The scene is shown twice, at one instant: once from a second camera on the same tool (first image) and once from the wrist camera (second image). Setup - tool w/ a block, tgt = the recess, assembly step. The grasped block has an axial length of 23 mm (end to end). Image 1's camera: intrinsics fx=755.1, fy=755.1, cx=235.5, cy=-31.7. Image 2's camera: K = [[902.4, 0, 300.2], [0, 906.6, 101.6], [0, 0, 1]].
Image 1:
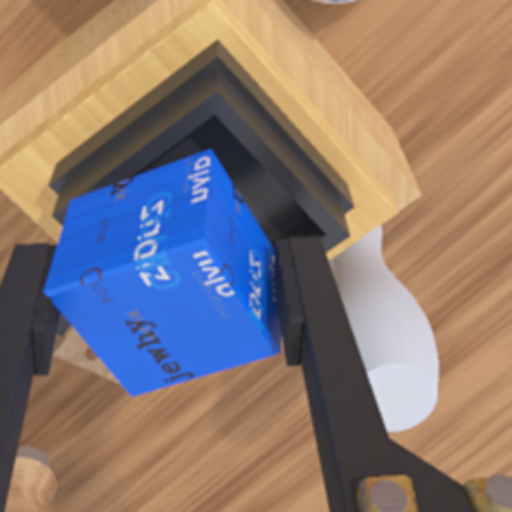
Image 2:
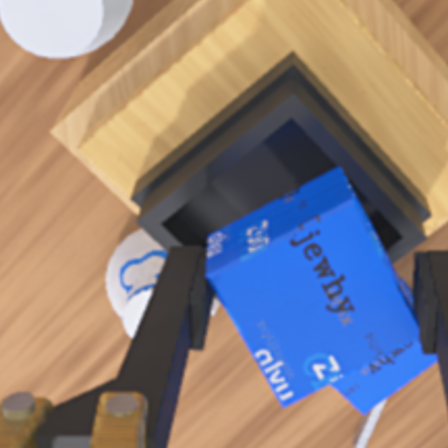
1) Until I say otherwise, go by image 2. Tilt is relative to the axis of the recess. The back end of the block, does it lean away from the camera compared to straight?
No

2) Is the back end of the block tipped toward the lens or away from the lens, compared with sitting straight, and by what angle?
Toward the lens, 10°

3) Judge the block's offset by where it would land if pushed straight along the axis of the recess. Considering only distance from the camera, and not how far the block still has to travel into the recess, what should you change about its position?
Move it closer to the camera

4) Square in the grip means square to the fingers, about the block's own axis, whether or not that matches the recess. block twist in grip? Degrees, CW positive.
-28°

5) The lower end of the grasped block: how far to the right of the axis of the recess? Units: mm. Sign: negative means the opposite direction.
5.2

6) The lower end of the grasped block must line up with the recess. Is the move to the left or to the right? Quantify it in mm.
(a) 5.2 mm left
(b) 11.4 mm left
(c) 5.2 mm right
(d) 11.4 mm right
a

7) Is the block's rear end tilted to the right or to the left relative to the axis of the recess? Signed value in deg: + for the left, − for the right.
-3

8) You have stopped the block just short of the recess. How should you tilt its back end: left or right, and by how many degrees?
Left, 3°

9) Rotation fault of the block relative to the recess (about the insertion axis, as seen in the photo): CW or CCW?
CW

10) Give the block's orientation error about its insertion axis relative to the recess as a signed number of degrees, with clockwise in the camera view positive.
13°
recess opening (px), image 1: (203, 226)
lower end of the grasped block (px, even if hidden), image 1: (176, 225)
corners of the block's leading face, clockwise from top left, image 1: (76, 198), (209, 150), (273, 252), (147, 293)
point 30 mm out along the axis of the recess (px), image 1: (201, 334)
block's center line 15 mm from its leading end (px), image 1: (169, 287)
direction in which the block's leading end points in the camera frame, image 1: [0.02, -0.45, 0.89]
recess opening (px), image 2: (282, 230)
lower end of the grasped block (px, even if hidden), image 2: (308, 261)
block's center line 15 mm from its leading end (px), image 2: (314, 289)
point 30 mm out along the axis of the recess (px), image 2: (283, 311)
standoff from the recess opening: 5.6 mm
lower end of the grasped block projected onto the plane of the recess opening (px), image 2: (307, 247)
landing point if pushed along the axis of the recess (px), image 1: (177, 209)

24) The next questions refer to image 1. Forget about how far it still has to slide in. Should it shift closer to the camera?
No

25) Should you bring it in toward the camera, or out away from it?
Out away from it

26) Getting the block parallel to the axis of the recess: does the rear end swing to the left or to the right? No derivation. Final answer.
right

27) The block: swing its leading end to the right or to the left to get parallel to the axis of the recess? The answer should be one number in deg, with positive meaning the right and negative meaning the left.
-2

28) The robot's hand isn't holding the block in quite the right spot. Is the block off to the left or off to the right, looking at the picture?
It's off to the left.

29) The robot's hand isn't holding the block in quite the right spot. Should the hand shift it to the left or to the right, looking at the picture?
It should shift it to the right.
